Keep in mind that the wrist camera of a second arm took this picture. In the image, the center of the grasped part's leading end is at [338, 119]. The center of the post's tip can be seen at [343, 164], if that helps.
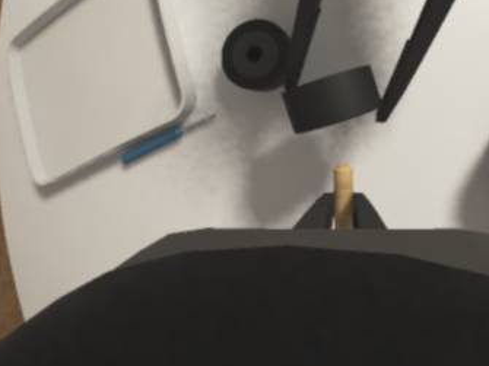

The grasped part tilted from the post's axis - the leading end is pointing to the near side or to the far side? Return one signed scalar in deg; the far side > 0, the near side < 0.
-1.7
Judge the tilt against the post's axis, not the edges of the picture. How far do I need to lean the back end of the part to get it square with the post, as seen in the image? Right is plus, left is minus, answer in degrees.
17.4°
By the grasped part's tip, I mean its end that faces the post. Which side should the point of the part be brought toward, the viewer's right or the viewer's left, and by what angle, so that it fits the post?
The viewer's left, 17.4°
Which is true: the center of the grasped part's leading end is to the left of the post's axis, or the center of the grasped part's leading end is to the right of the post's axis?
Left
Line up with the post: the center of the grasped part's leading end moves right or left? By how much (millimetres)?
Right, 2.1 mm
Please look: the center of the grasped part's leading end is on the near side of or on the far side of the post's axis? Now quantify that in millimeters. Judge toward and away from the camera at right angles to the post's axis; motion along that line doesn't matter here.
Unclear from this view: somewhere between 5.0 mm to the near side and 9.0 mm to the far side. A closer look or another angle would help.
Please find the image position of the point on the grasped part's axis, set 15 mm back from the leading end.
[328, 88]
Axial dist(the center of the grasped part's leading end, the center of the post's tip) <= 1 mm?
No
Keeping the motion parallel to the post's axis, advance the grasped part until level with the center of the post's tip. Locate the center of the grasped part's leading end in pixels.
[338, 164]
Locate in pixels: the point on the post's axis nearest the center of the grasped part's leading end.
[343, 119]
